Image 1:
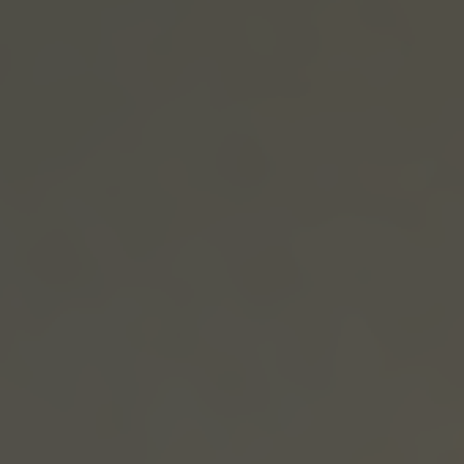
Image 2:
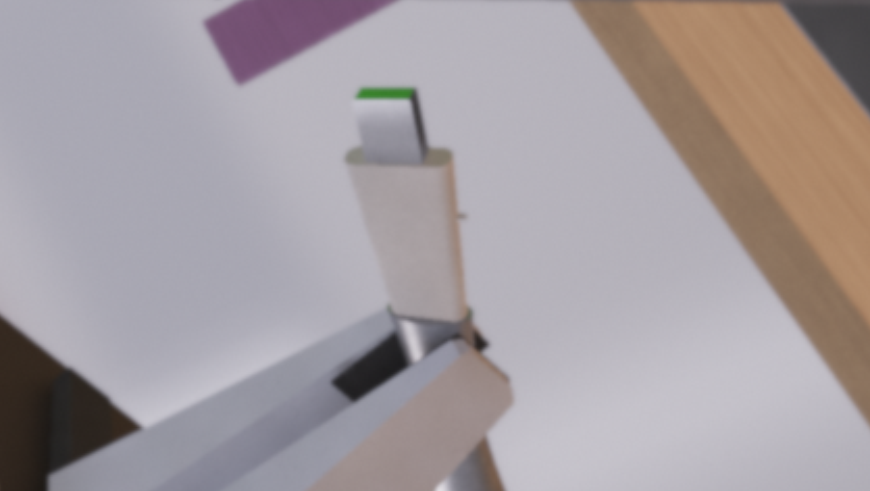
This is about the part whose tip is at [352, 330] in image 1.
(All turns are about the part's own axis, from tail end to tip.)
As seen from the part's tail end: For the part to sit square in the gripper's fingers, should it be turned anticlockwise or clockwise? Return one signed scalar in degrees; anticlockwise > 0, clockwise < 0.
-30

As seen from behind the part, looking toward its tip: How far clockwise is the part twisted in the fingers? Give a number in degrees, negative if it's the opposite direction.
-30

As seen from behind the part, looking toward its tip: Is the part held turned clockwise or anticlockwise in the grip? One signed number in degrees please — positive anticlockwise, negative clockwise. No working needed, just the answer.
+30

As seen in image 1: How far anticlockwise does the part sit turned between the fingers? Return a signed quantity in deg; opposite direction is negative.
+30
